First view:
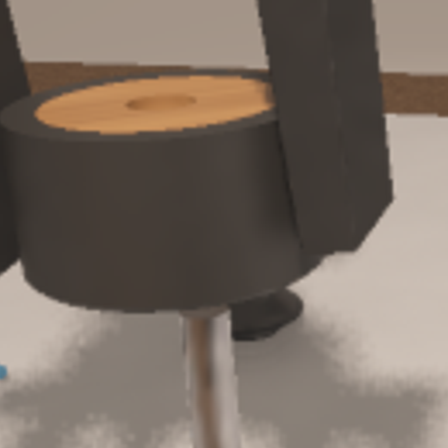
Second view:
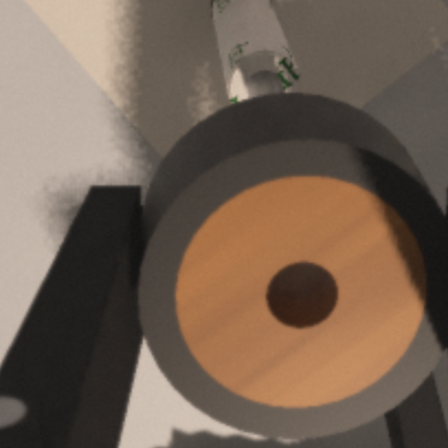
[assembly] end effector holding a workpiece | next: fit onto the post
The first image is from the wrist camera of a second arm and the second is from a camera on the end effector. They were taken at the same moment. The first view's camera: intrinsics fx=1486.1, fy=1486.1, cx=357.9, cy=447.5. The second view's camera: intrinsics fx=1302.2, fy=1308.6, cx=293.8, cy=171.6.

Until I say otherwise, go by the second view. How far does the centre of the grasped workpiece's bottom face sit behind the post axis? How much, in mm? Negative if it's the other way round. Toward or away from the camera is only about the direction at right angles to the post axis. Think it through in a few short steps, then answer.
The second view: leading end at (286, 231), post at (298, 204)
The first view: leading end at (177, 262), post at (203, 310)
Let g be the gap along the axis, d the offset away from the second view's camera, and s the offset to the right in the second view
s ≈ -2.5 mm
In the second view it looks 2.7 mm out along the axis: 0.37 g + 0.93 d + 0.02 s = 2.7
In the first view it looks 6.0 mm out along the axis: 0.94 g - 0.33 d - 0.04 s = 6.0
Solving: g = 6.4 mm, d = 0.4 mm
So: +0.4
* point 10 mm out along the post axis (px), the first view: (195, 231)
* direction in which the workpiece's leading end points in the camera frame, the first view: [0.05, 0.90, 0.43]
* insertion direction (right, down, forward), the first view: [0.05, 0.90, 0.43]
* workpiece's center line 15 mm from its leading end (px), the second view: (298, 280)
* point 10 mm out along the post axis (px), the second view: (307, 233)
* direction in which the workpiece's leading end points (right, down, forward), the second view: [-0.10, -0.33, 0.94]
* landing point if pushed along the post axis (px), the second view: (281, 212)
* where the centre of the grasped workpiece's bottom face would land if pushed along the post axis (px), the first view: (183, 312)
